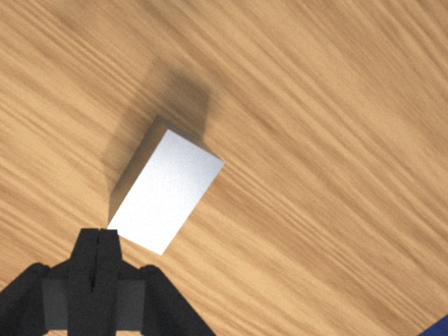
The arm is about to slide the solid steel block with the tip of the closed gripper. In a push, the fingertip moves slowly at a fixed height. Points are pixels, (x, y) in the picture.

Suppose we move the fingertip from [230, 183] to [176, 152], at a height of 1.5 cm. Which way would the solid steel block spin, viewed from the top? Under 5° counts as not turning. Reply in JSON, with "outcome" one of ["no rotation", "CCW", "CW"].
{"outcome": "CCW"}
